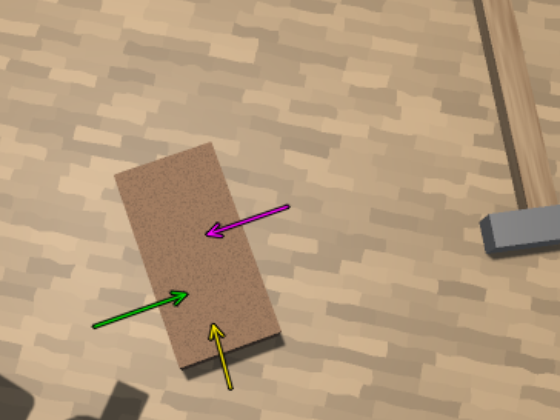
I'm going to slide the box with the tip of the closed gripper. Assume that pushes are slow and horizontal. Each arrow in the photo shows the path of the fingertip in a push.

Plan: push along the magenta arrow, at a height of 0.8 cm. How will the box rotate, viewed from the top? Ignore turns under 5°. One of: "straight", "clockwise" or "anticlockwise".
anticlockwise
